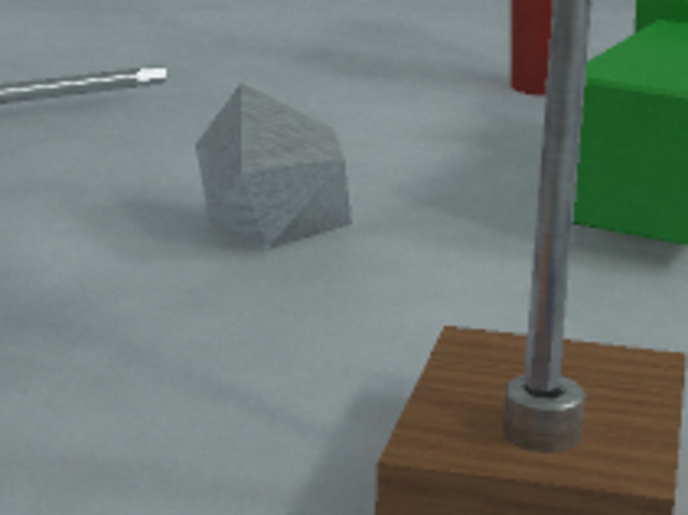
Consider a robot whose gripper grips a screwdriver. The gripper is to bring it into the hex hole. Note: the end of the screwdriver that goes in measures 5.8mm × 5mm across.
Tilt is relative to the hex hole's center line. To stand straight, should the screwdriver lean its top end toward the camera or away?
toward
